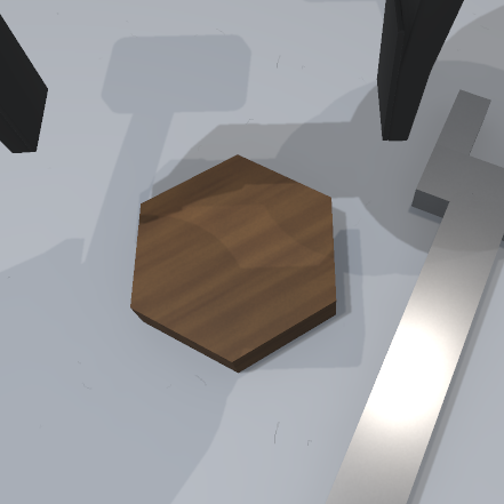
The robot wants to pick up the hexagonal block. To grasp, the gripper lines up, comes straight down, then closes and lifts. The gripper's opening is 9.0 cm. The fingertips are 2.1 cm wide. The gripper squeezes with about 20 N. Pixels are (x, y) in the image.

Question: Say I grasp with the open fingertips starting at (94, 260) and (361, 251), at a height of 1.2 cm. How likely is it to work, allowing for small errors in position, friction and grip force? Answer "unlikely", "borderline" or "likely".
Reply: borderline
